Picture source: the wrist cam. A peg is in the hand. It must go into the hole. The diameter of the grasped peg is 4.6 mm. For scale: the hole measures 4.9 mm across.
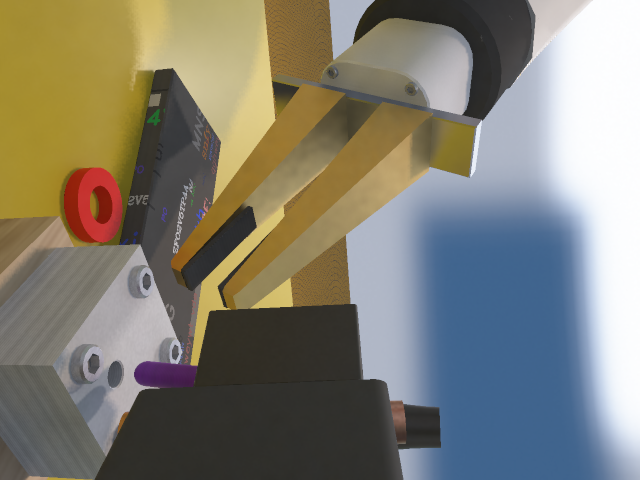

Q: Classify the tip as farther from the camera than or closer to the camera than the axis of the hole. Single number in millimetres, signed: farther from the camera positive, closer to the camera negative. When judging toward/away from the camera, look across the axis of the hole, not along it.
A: +1.9
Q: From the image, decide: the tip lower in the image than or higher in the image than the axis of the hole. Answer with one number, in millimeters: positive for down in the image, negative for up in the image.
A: -0.4
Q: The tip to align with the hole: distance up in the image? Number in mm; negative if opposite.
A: -0.4
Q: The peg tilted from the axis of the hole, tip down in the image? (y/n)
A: No
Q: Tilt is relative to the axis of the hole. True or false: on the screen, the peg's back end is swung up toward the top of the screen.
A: False
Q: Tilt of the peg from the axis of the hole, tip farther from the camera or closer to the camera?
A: Farther
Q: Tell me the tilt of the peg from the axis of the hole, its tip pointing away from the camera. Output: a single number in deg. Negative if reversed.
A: +12
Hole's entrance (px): (116, 374)
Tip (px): (137, 372)
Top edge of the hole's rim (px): (117, 361)
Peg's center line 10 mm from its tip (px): (179, 377)
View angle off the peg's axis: 48°
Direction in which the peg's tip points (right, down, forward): [-0.91, 0.02, 0.41]
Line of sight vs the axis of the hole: 58°
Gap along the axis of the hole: 3.3 mm
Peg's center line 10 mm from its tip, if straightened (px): (186, 373)
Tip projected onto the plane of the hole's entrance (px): (121, 372)
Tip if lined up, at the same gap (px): (132, 374)
